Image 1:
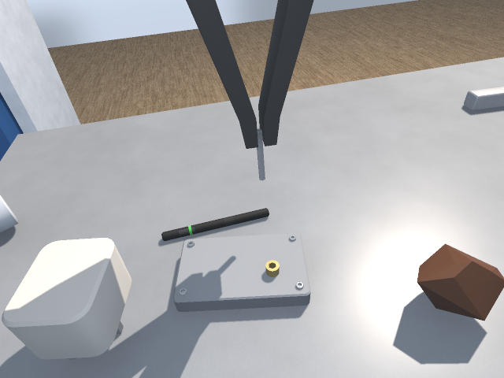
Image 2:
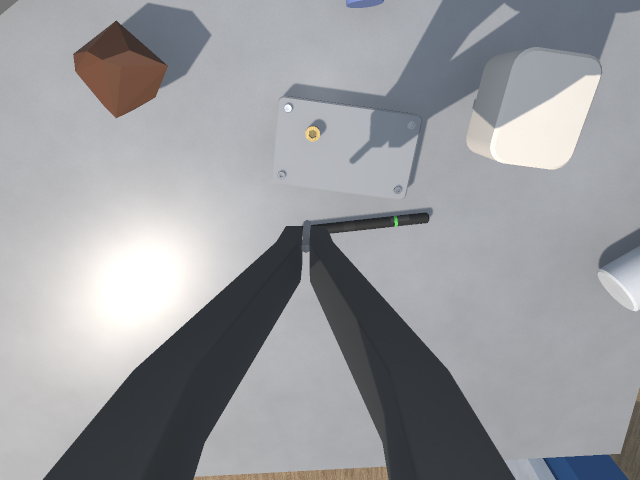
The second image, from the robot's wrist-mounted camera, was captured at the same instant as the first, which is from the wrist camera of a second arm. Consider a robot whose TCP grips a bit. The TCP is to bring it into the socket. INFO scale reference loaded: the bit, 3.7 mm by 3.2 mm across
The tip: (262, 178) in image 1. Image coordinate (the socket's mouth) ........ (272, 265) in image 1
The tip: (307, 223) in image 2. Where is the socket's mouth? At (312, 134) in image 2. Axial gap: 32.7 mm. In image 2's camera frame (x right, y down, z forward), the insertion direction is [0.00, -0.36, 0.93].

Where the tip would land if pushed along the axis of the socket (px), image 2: (309, 203)
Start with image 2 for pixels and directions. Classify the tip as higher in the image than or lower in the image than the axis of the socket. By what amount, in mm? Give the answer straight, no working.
35.6 mm lower
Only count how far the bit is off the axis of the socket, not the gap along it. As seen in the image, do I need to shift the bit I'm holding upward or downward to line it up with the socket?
upward
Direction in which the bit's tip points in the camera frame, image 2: [-0.02, -0.34, 0.94]
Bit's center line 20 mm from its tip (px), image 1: (260, 149)
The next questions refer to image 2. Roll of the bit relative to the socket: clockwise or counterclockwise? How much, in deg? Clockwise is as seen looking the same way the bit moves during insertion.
Can't tell exactly from this view: probably between 14.0° clockwise and 17.0° counterclockwise. I'd look again from closer, or from another side.
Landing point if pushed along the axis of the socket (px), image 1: (264, 219)
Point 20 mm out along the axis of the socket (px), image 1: (271, 240)
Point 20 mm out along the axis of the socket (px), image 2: (312, 138)
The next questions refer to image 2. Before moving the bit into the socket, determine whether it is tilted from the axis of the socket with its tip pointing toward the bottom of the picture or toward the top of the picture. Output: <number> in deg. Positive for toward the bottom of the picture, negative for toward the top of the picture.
+1.4
